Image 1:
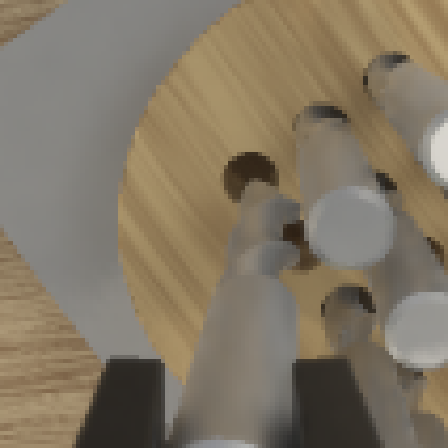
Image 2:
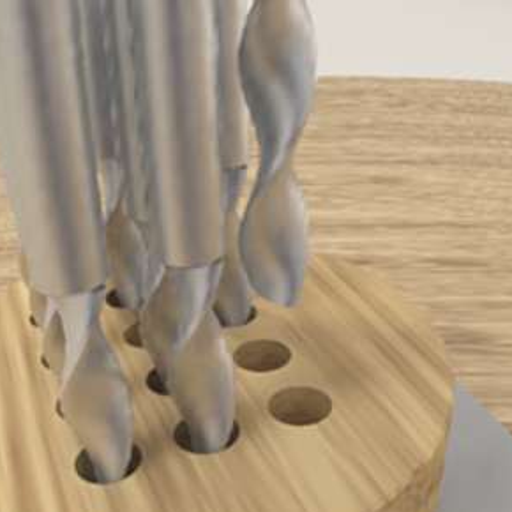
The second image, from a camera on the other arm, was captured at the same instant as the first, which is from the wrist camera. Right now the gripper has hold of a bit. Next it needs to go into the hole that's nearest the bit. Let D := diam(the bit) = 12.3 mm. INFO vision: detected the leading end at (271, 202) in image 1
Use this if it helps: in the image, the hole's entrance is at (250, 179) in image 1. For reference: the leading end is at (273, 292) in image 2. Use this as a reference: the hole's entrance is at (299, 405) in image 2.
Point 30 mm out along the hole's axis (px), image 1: (247, 209)
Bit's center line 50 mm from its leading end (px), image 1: (259, 276)
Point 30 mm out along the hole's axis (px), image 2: (299, 266)
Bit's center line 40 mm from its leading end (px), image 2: (277, 66)
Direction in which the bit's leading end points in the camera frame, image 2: [-0.03, 0.78, 0.63]
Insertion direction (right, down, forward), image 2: [0.01, 0.77, 0.63]
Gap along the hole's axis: 24.7 mm
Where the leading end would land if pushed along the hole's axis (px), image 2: (275, 403)
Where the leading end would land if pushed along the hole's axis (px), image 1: (271, 178)
